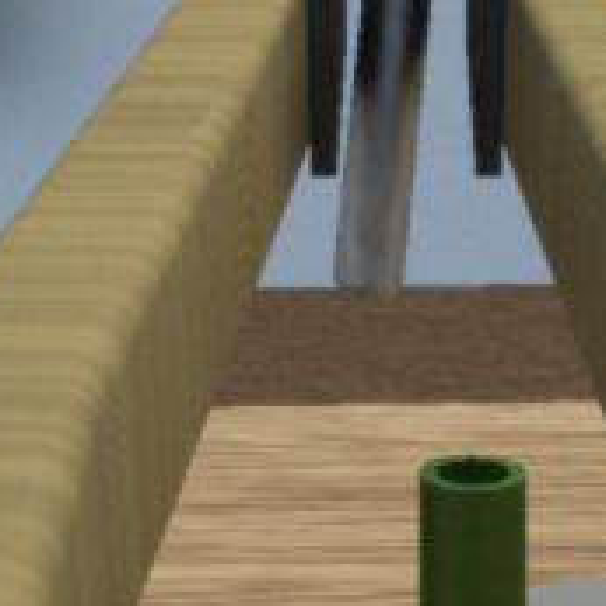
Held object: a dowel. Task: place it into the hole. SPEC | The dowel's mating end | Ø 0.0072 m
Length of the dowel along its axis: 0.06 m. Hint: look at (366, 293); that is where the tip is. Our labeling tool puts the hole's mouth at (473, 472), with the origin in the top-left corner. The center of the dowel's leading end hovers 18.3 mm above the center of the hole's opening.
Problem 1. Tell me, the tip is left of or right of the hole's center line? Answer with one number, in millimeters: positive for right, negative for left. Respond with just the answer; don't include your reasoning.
-10.8

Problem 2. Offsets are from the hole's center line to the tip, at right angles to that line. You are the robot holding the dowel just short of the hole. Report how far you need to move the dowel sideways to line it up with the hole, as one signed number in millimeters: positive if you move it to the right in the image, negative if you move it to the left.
+10.8 mm

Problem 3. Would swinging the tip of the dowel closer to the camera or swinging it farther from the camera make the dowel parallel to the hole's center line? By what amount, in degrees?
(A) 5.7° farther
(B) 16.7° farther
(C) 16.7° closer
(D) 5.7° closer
A

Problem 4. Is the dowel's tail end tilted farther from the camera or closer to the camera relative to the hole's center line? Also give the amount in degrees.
5.7° farther

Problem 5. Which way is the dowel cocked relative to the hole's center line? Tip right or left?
Left

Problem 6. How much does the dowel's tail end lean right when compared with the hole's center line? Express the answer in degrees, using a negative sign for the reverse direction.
+5.8
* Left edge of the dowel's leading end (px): (341, 290)
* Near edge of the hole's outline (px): (474, 485)
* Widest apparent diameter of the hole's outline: 75 px
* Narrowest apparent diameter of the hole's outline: 25 px
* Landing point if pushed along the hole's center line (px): (366, 472)
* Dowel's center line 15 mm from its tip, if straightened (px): (366, 145)
